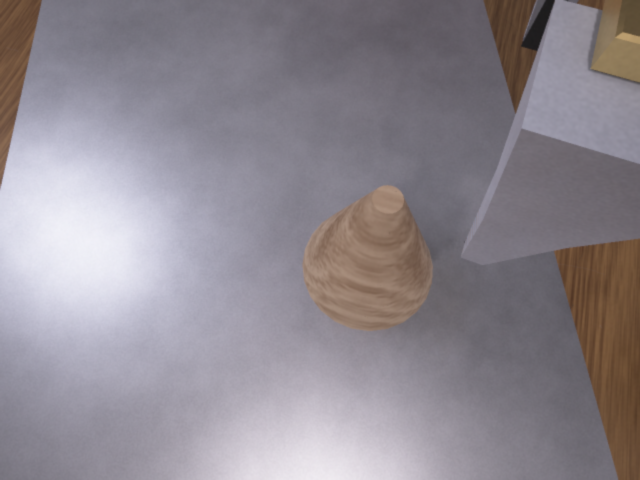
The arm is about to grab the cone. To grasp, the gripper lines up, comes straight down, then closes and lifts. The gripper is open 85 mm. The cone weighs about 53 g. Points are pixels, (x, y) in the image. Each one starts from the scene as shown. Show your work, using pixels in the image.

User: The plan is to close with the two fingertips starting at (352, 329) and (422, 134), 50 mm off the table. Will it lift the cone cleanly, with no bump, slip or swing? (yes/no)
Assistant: Way in: clear.
The fingers overlap it by 21 mm from their tips.
Width at the pads: 25 mm
Once gripped, the pads press on it about 20° from head-on.
Weight: about 53 g
Center of mass: (372, 250), 4 mm horizontally from the middle of where it's gripped
The pads can hold that.
Answer: yes

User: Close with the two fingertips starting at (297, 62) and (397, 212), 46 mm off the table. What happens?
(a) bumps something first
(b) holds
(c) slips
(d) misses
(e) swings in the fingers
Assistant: Way in: a finger hits the cone at (402, 195).
Answer: a

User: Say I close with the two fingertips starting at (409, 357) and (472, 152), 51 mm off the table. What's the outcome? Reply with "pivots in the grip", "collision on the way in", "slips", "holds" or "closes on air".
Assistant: Way in: clear.
Between the pads: nothing. They close 8 mm to the side of it.
Answer: closes on air
